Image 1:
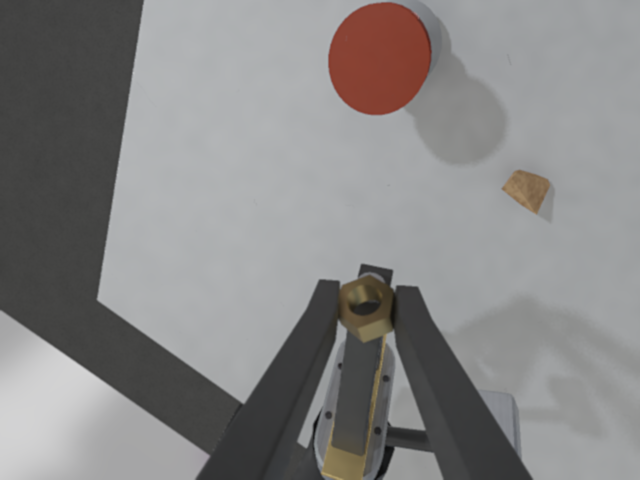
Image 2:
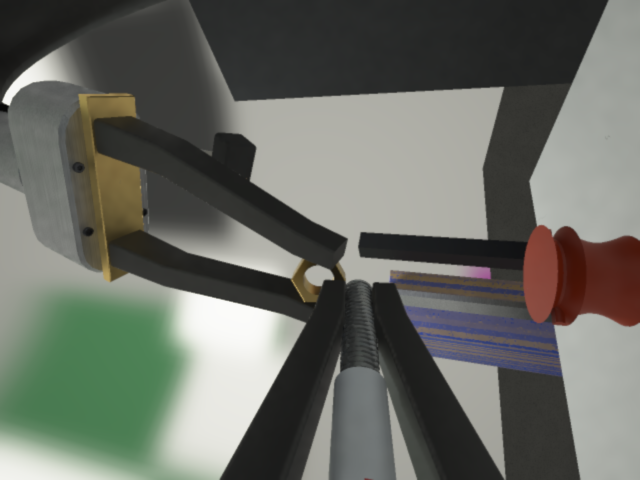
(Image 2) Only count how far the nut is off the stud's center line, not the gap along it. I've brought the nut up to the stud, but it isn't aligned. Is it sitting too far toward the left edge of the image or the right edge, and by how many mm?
The left edge, 16.0 mm
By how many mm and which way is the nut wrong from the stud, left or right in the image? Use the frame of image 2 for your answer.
16.0 mm left
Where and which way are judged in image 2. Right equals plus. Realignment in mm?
16.0 mm
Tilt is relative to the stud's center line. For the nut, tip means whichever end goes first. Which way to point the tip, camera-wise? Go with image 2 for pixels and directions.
Away from the camera.
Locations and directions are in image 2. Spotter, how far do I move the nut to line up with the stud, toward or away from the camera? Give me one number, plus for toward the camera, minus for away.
-1.7 mm
